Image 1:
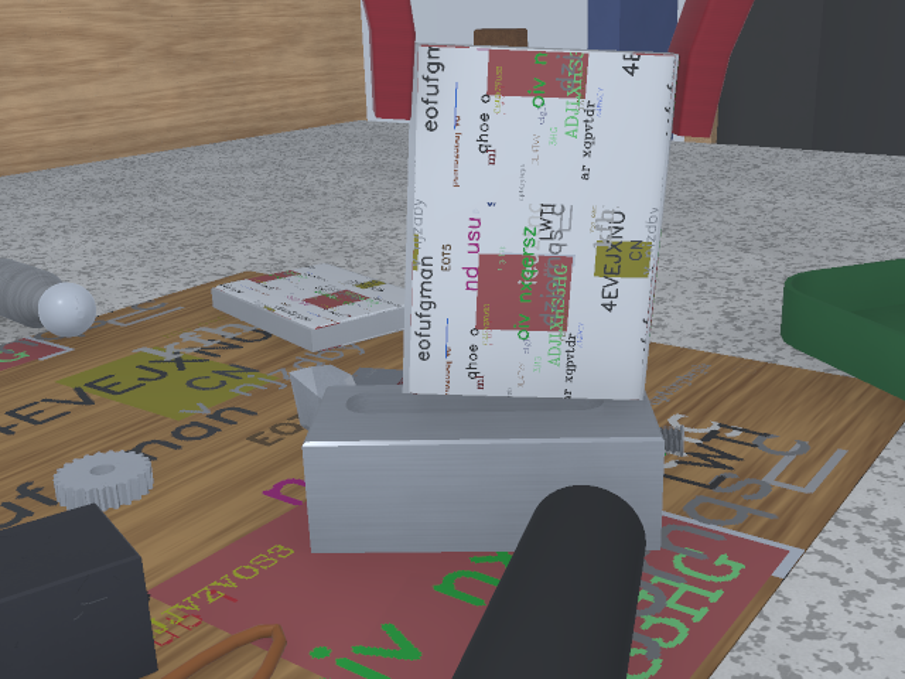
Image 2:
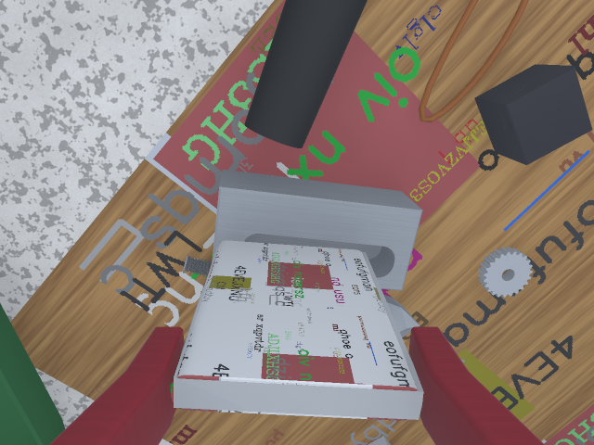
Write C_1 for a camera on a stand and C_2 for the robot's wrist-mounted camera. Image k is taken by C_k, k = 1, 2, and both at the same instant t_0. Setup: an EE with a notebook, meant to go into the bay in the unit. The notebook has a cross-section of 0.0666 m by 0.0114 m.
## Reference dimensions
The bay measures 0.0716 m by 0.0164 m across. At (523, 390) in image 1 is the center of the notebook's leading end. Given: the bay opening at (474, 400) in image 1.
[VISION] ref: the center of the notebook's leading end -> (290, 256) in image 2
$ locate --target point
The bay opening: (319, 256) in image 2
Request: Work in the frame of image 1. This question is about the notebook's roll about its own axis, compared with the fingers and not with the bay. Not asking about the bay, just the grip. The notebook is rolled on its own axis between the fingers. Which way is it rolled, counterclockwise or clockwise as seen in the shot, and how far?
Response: Clockwise, 5°

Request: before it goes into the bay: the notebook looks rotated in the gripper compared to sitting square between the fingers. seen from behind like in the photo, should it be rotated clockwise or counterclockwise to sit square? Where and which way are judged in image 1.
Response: counterclockwise

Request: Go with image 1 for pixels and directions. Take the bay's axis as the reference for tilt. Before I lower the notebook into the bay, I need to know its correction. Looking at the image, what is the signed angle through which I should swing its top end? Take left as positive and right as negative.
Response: 4°

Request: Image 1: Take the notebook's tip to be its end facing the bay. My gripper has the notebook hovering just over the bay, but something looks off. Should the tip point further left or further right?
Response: Further right.

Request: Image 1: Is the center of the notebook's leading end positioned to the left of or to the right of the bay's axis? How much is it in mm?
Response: Right, 13.7 mm

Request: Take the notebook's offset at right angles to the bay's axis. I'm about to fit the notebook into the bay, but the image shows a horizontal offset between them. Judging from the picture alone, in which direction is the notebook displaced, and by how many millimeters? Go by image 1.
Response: Right, 13.7 mm.

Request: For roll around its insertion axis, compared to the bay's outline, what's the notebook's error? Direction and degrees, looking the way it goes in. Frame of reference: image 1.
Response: Counterclockwise 3°

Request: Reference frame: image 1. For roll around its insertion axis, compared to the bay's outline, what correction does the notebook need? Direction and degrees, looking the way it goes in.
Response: Clockwise 3°
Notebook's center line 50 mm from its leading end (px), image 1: (534, 211)
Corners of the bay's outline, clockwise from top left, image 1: (350, 392), (600, 387), (606, 409), (342, 413)
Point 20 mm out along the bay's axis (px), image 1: (472, 332)
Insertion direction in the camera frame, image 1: [0.03, 0.94, 0.33]
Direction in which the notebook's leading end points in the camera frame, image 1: [-0.04, 0.94, 0.33]
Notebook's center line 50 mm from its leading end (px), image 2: (293, 316)
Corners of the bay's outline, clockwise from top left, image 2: (244, 232), (397, 247), (390, 279), (240, 265)
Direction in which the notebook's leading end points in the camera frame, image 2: [-0.03, -0.34, 0.94]
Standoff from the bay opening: 2.7 mm
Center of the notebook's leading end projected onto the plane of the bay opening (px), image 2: (290, 253)
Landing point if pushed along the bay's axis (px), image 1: (523, 399)

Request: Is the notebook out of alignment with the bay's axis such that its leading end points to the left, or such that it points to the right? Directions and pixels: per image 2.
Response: Right

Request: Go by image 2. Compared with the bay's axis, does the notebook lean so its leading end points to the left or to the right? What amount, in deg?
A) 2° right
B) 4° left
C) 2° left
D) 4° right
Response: D

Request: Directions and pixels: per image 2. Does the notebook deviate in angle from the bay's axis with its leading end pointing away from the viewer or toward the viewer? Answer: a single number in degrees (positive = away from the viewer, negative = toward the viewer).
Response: 1

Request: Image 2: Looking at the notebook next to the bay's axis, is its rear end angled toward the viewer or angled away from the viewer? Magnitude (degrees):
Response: Toward, 1°

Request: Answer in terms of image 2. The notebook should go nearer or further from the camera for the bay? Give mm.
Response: Further, 5.3 mm.

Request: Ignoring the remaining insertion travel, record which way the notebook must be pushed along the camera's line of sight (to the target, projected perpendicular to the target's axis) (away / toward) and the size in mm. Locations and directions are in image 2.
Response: Away, 5.3 mm
